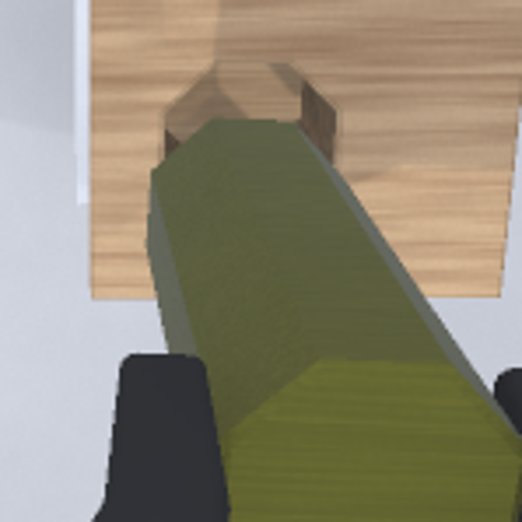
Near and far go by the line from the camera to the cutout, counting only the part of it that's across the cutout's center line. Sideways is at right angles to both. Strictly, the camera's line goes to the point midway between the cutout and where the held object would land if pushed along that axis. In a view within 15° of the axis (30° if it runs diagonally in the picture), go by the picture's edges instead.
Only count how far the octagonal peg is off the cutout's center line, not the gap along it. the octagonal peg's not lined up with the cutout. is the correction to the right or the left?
to the right
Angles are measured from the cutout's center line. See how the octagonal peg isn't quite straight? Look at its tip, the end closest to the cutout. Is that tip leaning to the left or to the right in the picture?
Left
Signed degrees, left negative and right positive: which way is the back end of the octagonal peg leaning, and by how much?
+2°
